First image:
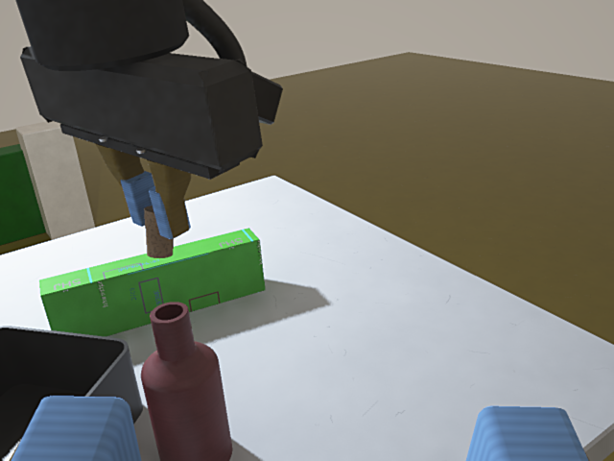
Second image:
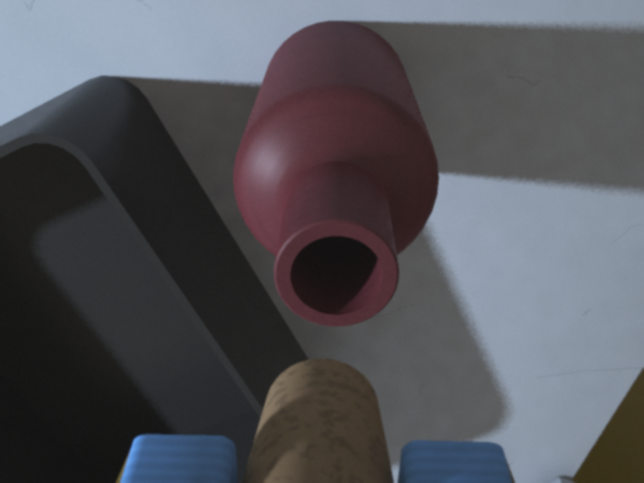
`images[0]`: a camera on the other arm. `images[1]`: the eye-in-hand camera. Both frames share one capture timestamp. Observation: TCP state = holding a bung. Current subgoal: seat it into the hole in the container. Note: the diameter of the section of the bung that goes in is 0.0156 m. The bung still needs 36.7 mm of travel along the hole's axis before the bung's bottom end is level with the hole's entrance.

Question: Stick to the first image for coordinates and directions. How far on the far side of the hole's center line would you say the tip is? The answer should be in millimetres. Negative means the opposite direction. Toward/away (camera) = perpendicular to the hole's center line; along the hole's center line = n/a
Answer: 3
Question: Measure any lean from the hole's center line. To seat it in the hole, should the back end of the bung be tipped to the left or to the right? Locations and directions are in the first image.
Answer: left
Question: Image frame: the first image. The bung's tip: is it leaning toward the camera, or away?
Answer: toward
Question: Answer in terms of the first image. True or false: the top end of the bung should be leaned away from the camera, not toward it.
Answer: False
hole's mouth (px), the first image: (169, 312)
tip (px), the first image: (159, 254)
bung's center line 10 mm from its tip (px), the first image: (159, 237)
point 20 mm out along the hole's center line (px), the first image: (163, 282)
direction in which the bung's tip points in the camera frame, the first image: [-0.07, 0.95, 0.29]
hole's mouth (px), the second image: (336, 276)
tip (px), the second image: (322, 409)
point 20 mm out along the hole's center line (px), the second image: (336, 345)
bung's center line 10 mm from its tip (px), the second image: (320, 456)
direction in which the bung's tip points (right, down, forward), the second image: [0.02, -0.28, 0.96]
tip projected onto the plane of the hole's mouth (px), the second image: (325, 263)
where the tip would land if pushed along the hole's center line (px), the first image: (170, 308)
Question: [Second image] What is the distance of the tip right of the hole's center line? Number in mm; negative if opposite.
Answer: -2
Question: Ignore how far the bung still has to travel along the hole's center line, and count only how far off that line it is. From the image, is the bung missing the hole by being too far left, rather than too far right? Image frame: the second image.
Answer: Yes
